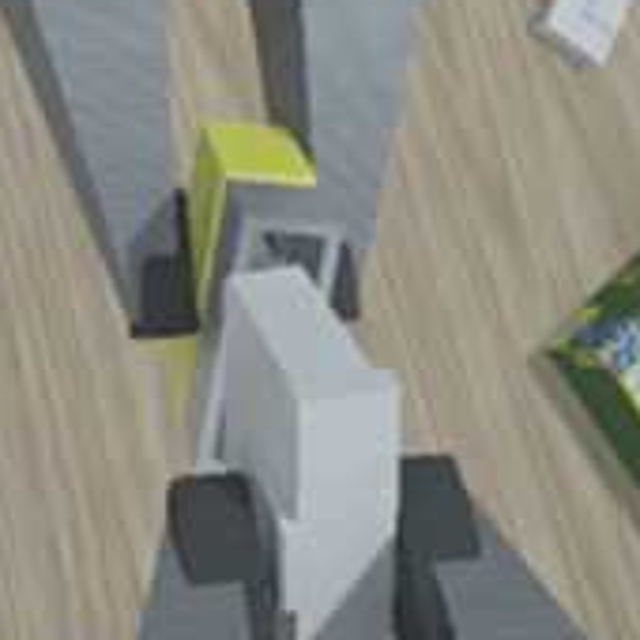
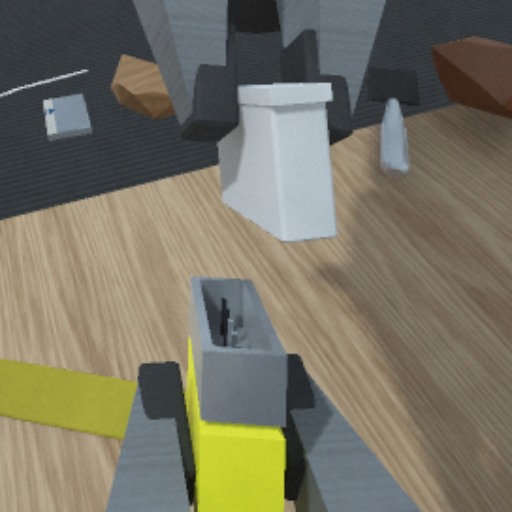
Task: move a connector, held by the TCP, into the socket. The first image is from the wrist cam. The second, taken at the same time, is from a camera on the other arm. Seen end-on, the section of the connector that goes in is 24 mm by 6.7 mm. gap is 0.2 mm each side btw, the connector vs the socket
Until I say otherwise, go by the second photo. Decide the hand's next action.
Tilt the connector's tail end 6° to the right, pivoting on its leading end. Turn it 11° clockwise, as seen from its tail end. Move the connector 5.1 mm to the left and 3.3 mm further from the camera. Then guide it straight in.
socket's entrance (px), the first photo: (268, 350)
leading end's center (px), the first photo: (262, 399)
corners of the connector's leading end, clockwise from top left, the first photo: (222, 275), (301, 262), (299, 516), (224, 532)
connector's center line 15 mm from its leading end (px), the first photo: (332, 531)
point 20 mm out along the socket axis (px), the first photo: (326, 499)
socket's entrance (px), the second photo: (230, 309)
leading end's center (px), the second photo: (272, 218)
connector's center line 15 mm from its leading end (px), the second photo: (262, 104)
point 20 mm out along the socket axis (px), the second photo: (234, 164)
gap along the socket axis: 13.7 mm
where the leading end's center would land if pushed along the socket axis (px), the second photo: (269, 323)
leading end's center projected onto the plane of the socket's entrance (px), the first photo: (229, 308)
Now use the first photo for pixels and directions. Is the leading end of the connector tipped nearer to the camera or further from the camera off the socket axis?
nearer
